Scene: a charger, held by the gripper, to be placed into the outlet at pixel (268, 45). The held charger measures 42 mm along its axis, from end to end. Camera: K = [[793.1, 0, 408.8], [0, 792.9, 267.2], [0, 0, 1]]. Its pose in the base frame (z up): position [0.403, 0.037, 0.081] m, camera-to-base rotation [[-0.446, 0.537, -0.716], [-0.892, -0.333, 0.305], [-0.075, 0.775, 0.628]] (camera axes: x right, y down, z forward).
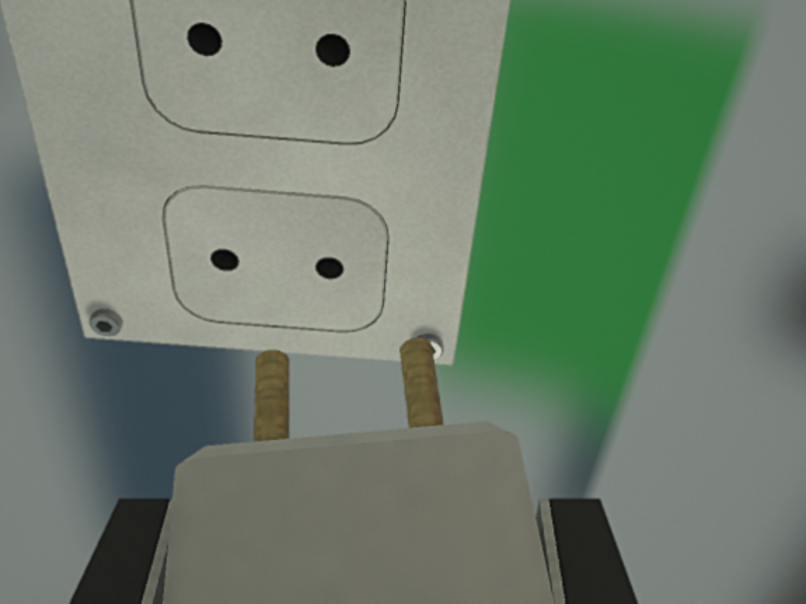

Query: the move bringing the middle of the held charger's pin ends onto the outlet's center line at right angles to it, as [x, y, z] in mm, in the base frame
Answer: [6.4, 13.9, -25.5]
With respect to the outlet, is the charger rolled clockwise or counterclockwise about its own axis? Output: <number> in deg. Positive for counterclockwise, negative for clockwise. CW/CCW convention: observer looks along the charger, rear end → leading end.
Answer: 4.1
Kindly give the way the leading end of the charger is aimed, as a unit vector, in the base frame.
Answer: [-0.82, 0.54, -0.17]
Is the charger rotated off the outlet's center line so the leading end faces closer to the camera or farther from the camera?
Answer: Closer
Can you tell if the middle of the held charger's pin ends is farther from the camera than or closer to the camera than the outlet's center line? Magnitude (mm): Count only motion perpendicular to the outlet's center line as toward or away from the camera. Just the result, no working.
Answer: 21.9 mm farther
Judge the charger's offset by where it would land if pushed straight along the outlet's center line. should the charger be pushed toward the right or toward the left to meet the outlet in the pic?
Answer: toward the left
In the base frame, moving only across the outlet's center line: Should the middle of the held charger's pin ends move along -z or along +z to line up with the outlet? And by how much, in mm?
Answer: 25.5 mm -z
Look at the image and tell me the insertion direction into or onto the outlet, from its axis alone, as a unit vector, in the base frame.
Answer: [-0.91, 0.42, 0.00]
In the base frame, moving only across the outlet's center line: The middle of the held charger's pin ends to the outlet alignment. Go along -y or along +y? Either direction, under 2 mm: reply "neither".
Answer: +y
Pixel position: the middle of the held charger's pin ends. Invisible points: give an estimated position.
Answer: x=344, y=350
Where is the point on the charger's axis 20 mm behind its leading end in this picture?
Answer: x=353, y=492
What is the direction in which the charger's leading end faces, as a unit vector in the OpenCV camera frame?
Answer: [-0.10, -0.76, 0.64]
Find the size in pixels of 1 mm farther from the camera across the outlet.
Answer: 6.3
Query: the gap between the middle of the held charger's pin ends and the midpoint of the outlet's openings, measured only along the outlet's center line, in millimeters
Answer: 36.8
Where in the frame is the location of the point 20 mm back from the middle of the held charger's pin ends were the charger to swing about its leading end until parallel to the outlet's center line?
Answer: x=327, y=476
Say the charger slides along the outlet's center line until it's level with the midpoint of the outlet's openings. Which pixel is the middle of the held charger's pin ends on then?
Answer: x=365, y=196
